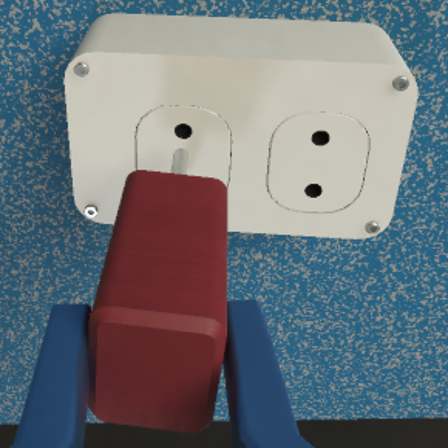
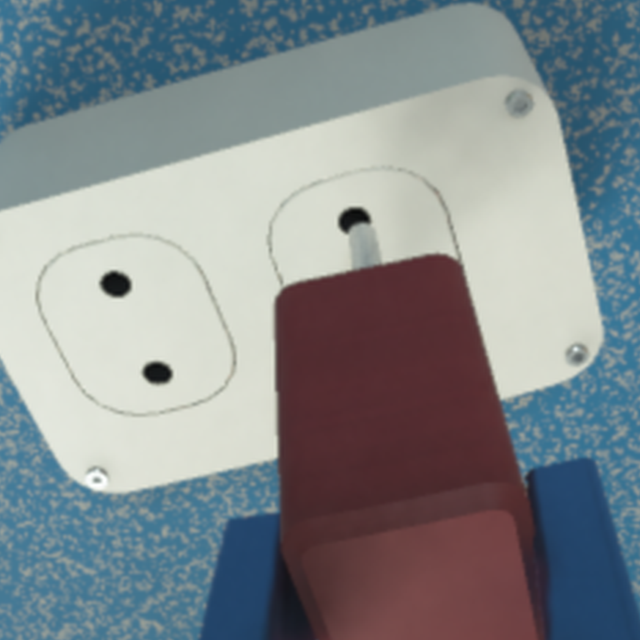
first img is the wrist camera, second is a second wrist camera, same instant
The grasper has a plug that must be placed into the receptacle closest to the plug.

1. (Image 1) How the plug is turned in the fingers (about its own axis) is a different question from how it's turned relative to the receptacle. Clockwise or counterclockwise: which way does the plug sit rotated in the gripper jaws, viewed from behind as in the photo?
Clockwise
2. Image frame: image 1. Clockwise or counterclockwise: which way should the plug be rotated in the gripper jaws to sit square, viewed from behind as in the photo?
Counterclockwise
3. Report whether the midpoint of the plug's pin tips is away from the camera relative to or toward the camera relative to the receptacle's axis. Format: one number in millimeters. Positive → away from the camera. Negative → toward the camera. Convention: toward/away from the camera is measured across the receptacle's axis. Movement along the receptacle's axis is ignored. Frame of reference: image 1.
2
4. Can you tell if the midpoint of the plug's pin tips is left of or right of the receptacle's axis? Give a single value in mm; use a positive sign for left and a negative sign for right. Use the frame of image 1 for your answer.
0
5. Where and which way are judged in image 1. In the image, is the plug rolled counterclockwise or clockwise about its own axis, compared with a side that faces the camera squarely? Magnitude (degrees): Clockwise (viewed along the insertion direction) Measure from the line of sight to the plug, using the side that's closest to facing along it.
1° counterclockwise
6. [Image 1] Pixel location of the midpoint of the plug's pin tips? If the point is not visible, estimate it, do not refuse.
(178, 180)
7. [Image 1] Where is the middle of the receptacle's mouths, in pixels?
(182, 157)
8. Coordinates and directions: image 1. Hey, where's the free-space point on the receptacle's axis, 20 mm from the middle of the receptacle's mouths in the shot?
(177, 199)
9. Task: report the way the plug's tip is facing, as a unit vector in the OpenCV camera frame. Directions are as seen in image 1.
[0.08, -0.44, 0.89]
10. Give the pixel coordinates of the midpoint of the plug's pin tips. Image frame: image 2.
(374, 285)
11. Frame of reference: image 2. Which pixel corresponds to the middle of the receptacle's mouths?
(370, 269)
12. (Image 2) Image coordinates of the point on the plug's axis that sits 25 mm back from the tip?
(390, 387)
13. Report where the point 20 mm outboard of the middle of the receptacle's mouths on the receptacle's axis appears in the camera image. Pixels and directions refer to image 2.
(381, 343)
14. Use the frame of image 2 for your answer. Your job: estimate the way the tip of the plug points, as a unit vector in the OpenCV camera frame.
[-0.15, -0.40, 0.91]
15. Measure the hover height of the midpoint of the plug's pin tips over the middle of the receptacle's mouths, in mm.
8
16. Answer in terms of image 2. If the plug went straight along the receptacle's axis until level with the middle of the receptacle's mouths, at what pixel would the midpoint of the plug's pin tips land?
(370, 256)
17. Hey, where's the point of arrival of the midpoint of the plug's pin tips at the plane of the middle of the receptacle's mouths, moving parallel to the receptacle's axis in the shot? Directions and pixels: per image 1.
(180, 164)
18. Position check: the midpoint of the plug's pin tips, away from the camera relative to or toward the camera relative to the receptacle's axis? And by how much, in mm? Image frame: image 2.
2 mm toward
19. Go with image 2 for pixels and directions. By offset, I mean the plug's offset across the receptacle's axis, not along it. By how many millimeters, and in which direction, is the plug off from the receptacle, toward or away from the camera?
2 mm toward the camera
